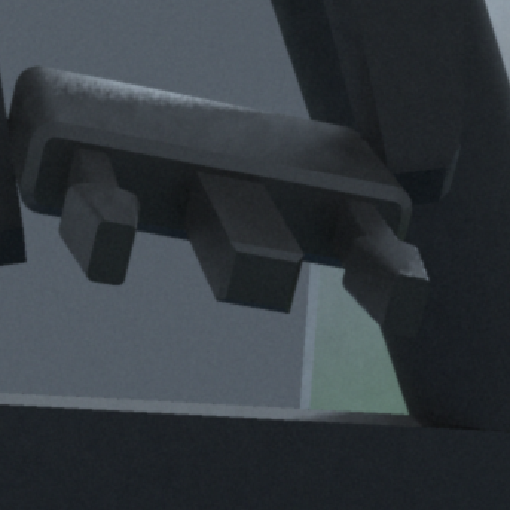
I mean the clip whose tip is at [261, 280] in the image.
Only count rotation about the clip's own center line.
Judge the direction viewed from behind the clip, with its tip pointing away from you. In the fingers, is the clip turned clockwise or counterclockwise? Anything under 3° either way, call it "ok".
counterclockwise
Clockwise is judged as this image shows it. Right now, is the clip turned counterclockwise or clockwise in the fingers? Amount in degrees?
clockwise, 19.3°
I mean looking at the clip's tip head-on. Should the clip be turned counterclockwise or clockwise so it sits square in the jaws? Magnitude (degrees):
counterclockwise, 19.3°
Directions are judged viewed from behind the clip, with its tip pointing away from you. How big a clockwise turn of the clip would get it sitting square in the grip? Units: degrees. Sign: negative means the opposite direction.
+19.3
